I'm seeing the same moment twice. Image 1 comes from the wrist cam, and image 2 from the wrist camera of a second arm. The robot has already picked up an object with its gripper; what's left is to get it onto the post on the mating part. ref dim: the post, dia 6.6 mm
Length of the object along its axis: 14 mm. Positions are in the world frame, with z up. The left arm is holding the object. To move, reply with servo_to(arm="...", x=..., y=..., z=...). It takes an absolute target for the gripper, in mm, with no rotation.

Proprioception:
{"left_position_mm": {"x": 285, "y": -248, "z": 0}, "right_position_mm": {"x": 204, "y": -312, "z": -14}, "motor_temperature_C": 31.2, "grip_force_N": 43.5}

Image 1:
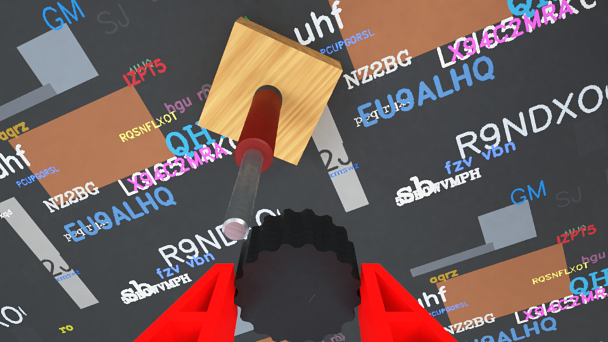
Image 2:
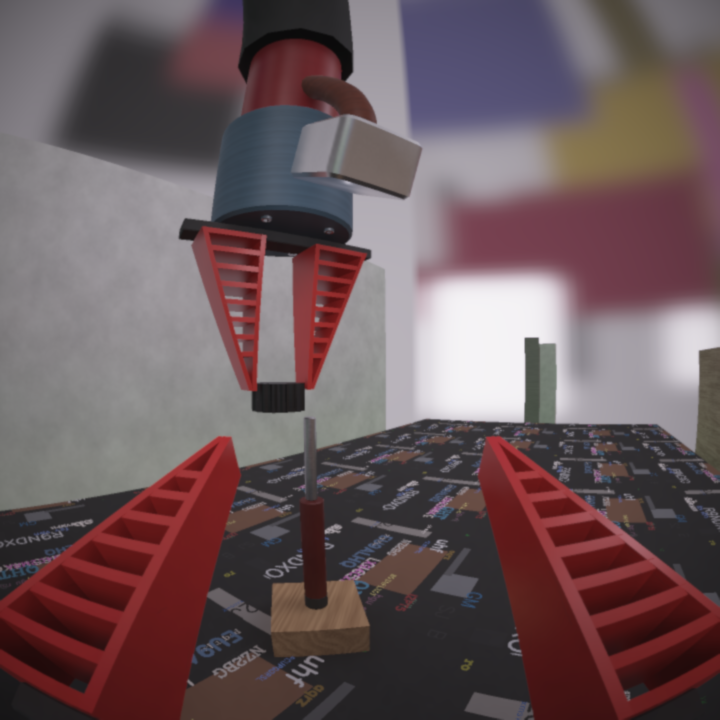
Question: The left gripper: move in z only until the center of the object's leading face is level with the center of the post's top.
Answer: servo_to(arm="left", x=285, y=-248, z=-4)

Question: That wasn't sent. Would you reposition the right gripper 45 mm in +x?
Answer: servo_to(arm="right", x=249, y=-312, z=-14)
